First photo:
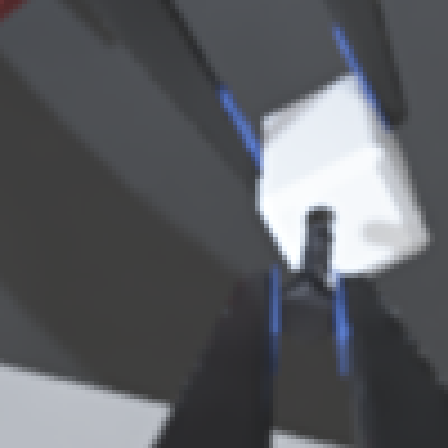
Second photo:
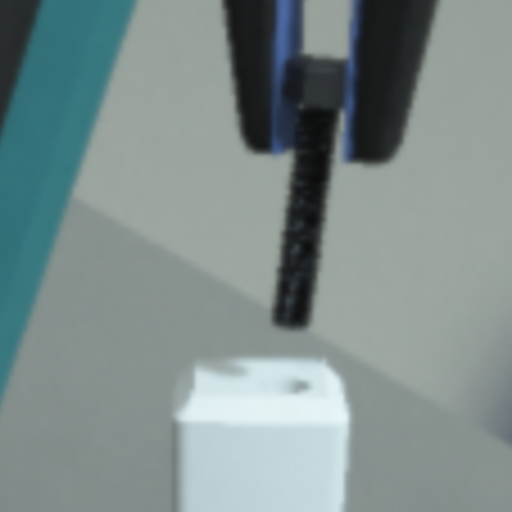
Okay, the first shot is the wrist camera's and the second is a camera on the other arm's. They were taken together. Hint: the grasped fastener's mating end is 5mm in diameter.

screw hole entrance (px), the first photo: [320, 222]
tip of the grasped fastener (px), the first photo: [319, 237]
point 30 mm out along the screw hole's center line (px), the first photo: [329, 299]
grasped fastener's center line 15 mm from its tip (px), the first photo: [313, 275]
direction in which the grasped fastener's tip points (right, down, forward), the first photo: [0.09, -0.41, 0.91]
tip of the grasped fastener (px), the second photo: [290, 323]
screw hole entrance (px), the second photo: [285, 385]
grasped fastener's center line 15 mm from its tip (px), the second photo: [307, 196]
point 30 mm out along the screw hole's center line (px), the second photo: [297, 127]
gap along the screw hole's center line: 7.9 mm
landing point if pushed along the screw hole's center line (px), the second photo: [287, 387]
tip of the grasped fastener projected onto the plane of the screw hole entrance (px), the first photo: [317, 219]
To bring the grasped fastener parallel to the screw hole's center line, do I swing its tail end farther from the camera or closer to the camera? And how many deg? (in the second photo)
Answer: 2° farther
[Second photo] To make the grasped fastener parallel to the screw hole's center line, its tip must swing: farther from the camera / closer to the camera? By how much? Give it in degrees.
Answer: 2° closer
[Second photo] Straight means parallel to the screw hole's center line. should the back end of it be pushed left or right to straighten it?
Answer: left
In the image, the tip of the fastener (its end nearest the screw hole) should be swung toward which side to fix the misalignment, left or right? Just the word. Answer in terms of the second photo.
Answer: right
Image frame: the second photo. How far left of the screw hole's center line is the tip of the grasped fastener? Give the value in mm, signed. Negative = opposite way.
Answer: -0.3
